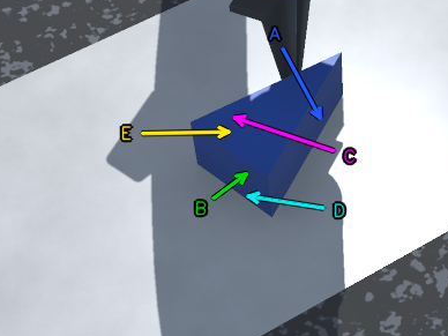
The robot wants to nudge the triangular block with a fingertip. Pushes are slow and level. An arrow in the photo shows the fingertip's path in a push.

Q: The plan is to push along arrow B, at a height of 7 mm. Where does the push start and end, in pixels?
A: From (213, 198) to (246, 174)

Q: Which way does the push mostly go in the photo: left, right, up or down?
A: right

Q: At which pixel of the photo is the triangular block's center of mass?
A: (269, 136)

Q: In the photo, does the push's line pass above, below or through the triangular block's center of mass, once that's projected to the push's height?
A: Through it

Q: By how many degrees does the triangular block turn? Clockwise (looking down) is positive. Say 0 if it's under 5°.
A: 0
